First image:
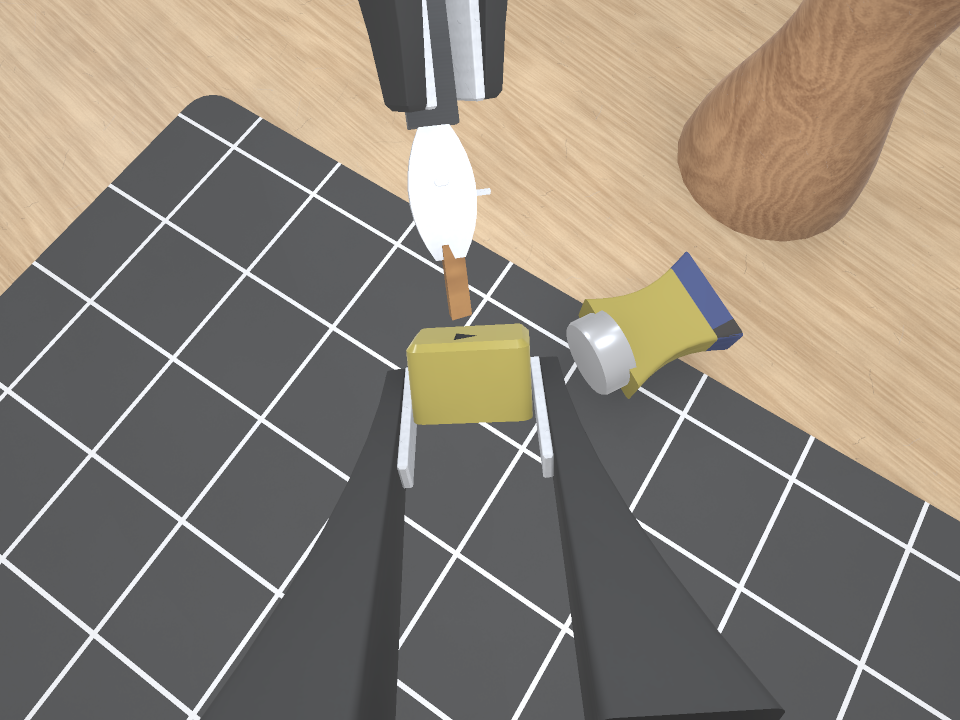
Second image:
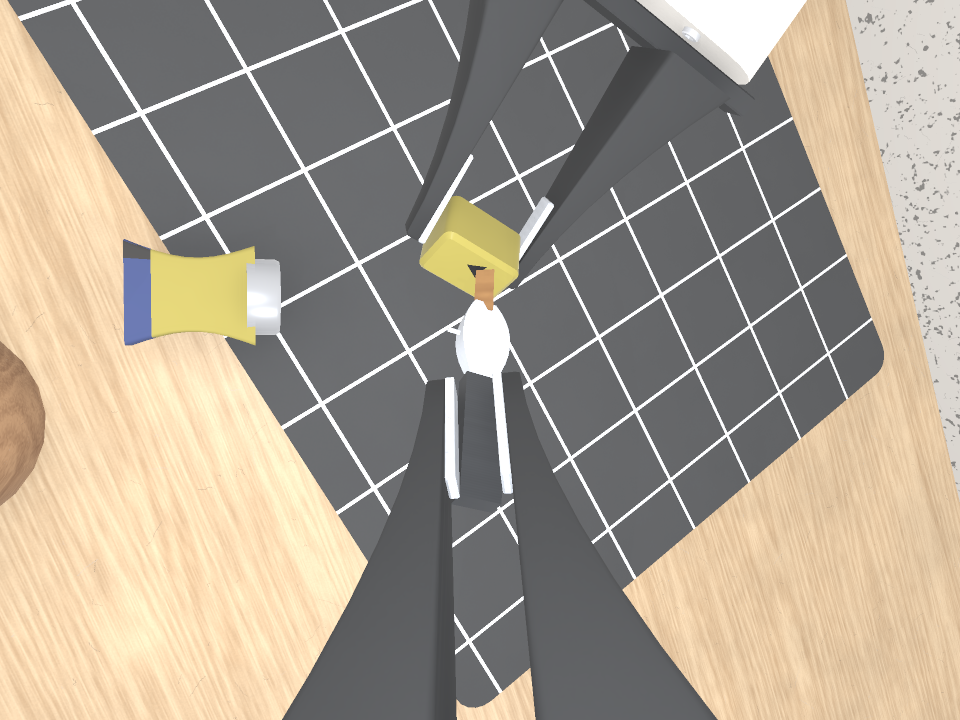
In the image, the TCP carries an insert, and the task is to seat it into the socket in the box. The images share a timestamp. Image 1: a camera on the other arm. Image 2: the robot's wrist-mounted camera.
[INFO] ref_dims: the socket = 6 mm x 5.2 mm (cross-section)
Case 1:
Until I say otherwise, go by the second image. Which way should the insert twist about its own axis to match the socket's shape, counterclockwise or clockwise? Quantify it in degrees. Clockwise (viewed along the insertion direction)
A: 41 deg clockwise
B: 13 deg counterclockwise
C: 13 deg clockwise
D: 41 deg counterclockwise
C
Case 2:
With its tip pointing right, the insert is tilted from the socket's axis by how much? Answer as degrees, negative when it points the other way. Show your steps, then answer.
Tip at (485, 273)
50 mm back along its center line: (479, 422)
If it were straight, that would be at (469, 420)
The difference has a component of 10.4 px right
At about 4.23 px/mm, that's 10.4 / 4.23 = 2.5 mm
Its back end leans asin(2.5 / 50) = 3° that way, so its tip points left
Final answer: -3
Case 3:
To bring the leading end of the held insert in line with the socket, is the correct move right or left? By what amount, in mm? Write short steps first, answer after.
Tip at (485, 273), socket at (476, 270)
Gap along the axis ≈ 5.6 mm
Pushed straight in, it lands at (487, 259)
Its miss has a component of 9.7 px right
Scale that way ≈ 3.39 px/mm
Offset = 9.7 / 3.39 = 2.9 mm
Final answer: left, 2.9 mm
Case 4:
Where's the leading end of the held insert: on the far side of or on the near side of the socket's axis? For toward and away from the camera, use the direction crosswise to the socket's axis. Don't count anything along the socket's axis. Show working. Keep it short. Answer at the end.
The second image: tip at (485, 273), socket at (476, 270)
The first image: tip at (457, 316), socket at (462, 336)
Let g be the gap along the axis, d the offset away from the second image's camera, and s the offset to the right in the second image
s ≈ 2.9 mm
In the second image it looks 0.6 mm out along the axis: 0.69 g + 0.72 d - 0.01 s = 0.6
In the first image it looks 4.2 mm out along the axis: 0.97 g + 0.22 d - 0.1 s = 4.2
Solving: g = 5.7 mm, d = -4.6 mm
Final answer: near side
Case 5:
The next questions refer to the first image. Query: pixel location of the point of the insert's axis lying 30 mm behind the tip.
(438, 169)
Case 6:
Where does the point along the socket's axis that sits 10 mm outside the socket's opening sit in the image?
(459, 291)
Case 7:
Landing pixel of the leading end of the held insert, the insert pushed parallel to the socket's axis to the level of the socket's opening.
(459, 342)
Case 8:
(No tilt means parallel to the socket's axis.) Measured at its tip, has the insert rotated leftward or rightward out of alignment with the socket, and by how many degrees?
Rightward, 3°
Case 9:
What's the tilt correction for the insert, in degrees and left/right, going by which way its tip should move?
3° left
